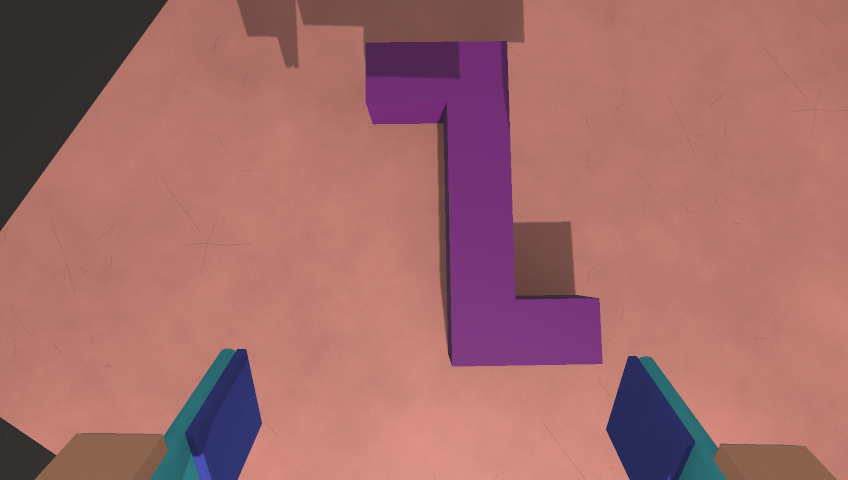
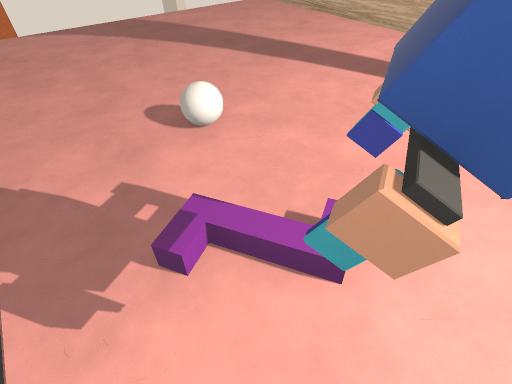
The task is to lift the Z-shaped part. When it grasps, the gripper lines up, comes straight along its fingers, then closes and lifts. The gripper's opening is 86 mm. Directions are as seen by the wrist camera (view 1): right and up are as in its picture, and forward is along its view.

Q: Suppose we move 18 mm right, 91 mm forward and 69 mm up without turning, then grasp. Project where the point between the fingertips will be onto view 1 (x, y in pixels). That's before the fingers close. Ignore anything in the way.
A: [469, 168]

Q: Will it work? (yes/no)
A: yes

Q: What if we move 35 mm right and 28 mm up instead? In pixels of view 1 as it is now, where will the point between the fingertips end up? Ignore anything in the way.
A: [582, 271]

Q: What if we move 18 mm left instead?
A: [361, 390]
